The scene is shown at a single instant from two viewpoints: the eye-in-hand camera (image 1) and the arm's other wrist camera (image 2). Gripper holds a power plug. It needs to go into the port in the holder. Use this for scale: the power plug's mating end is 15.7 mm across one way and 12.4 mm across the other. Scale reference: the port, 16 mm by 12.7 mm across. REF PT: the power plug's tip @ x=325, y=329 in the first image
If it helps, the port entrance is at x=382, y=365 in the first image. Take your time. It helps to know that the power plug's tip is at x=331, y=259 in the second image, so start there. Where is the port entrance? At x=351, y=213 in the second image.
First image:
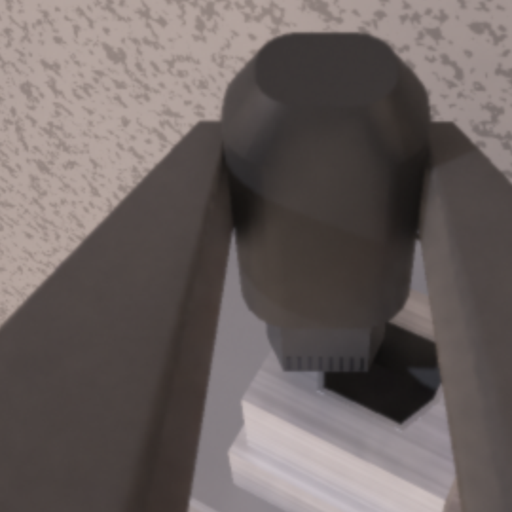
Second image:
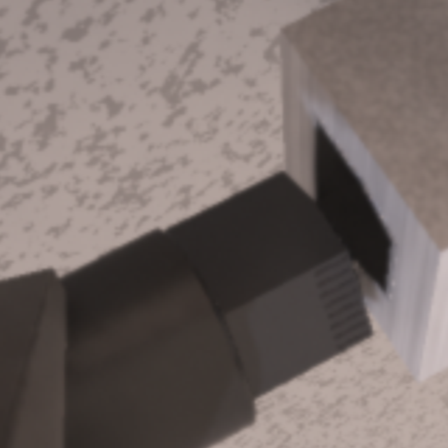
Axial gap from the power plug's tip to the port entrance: 1.8 mm
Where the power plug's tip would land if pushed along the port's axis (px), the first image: x=325, y=336

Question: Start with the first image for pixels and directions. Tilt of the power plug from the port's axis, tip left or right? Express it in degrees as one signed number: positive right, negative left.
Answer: 0.1
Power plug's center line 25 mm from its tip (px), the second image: x=102, y=380

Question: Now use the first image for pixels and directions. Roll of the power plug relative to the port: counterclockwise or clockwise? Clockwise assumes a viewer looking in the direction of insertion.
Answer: Counterclockwise

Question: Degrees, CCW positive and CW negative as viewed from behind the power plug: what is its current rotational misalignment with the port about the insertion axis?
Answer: 27.0°
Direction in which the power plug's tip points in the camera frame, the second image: [0.89, -0.44, 0.16]
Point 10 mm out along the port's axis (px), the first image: x=385, y=327

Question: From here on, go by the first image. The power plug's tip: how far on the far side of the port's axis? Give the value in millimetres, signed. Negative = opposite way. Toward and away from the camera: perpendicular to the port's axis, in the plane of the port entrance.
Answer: 3.8

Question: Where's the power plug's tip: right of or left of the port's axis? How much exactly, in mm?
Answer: Left, 7.8 mm

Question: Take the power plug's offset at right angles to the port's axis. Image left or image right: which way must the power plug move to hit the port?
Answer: Image right
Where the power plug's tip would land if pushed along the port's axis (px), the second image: x=347, y=251
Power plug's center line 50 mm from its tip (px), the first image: x=326, y=69
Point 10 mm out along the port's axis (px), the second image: x=257, y=262

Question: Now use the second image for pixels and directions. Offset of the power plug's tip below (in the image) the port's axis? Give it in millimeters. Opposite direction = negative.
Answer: 3.0

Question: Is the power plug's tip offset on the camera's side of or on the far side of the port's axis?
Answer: Far side

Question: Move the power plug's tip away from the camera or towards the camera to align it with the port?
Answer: Towards
